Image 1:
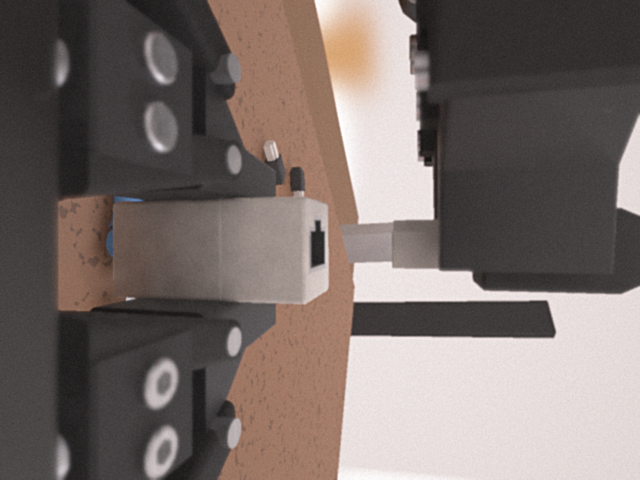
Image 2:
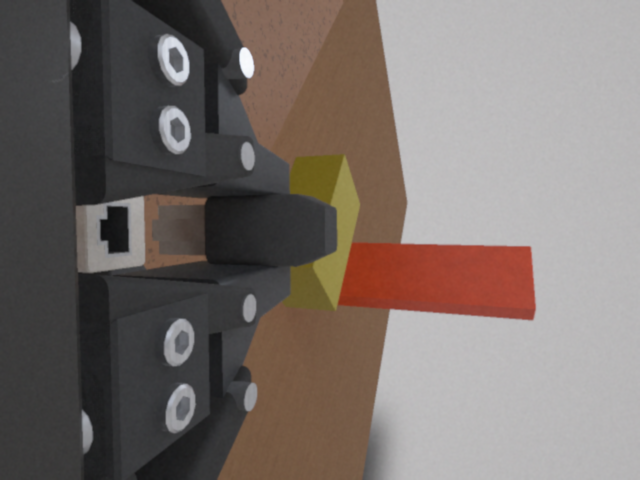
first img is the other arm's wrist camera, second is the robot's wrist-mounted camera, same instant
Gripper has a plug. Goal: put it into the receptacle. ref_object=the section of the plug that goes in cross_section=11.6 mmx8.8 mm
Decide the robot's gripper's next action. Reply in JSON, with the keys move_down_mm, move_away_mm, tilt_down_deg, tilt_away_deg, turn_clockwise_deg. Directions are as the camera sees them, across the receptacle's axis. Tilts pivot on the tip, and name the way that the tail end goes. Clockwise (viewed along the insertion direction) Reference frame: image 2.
{"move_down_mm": 0.0, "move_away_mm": 0.0, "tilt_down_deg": 0, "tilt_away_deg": 0, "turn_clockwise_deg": 0}
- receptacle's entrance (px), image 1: x=317, y=248
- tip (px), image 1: x=393, y=248
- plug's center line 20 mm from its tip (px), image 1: x=505, y=249
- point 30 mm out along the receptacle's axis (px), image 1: x=476, y=249
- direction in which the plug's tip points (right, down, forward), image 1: [-0.97, 0.00, 0.23]
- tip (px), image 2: x=167, y=229
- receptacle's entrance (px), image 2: x=118, y=229
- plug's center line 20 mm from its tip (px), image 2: x=239, y=229
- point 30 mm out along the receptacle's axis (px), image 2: x=220, y=229
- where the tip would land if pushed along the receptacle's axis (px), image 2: x=118, y=229
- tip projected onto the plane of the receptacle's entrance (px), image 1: x=317, y=248
